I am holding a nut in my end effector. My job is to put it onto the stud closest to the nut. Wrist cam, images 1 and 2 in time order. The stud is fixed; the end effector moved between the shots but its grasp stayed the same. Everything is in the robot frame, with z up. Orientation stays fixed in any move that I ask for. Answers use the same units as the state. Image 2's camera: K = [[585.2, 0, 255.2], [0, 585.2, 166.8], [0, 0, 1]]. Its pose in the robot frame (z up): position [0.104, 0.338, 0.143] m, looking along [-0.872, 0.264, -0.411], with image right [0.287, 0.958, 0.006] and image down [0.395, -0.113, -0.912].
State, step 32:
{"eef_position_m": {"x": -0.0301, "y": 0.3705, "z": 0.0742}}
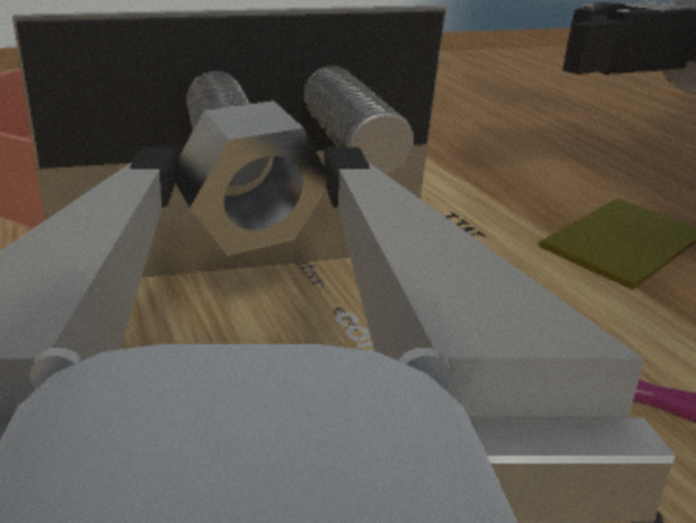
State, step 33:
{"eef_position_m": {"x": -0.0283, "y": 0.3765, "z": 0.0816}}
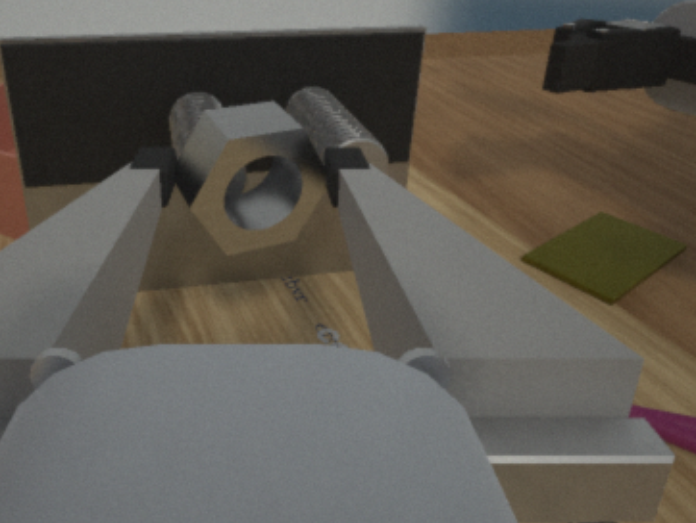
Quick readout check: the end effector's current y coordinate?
0.3765 m
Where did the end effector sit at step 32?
{"x": -0.0301, "y": 0.3705, "z": 0.0742}
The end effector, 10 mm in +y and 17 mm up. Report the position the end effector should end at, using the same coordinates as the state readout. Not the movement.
{"x": -0.0283, "y": 0.3865, "z": 0.0986}
